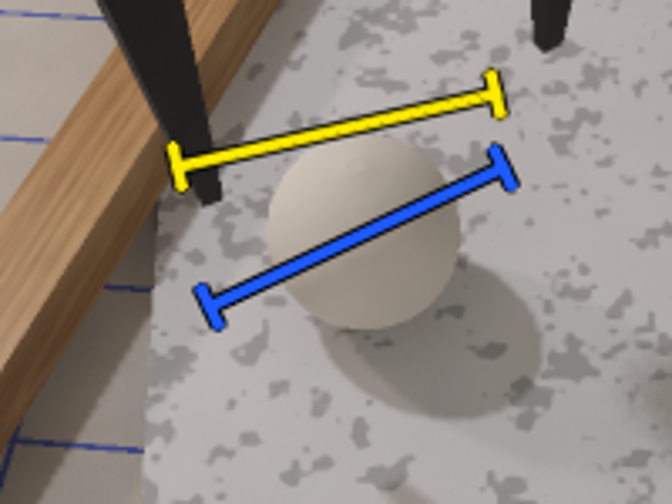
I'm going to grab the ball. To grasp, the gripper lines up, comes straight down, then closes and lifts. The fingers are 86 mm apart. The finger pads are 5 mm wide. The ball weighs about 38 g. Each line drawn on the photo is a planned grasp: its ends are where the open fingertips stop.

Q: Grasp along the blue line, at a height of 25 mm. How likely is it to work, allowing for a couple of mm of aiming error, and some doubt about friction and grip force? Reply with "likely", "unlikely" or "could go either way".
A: likely
